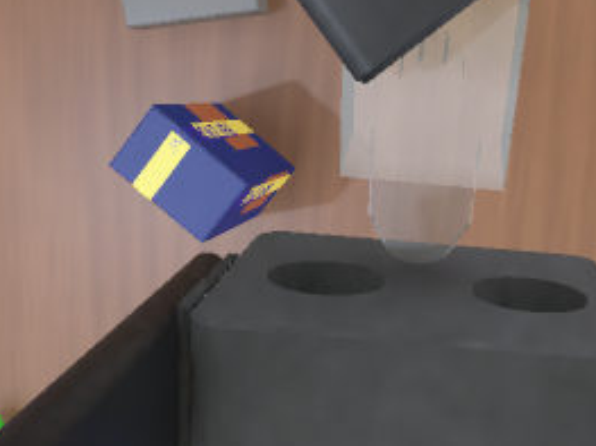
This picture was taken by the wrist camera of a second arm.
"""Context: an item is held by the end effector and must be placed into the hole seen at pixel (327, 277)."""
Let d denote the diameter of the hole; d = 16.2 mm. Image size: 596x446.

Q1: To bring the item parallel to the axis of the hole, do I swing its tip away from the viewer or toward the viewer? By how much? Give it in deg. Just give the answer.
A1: toward, 16 degrees

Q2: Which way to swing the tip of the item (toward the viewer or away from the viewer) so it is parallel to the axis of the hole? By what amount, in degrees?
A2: toward, 16 degrees

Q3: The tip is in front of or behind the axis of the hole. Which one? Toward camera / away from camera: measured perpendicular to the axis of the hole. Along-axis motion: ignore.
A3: behind

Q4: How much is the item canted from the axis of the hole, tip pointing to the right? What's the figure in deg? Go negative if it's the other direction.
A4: +1
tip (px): [417, 246]
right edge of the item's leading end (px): [449, 248]
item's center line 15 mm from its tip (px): [425, 147]
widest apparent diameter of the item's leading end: 63 px
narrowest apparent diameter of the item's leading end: 32 px
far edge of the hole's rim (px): [331, 261]
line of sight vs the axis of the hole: 74 degrees
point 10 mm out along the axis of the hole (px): [330, 204]
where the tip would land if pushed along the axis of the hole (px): [415, 271]
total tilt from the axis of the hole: 16 degrees
